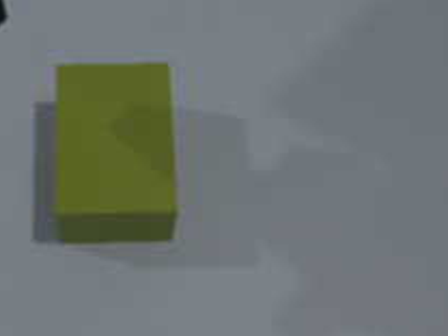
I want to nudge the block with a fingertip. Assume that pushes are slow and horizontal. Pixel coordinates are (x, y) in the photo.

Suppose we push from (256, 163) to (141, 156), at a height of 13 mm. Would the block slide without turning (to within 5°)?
Yes.

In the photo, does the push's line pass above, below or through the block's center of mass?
Through it

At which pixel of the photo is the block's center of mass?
(114, 153)

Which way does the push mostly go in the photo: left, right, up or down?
left
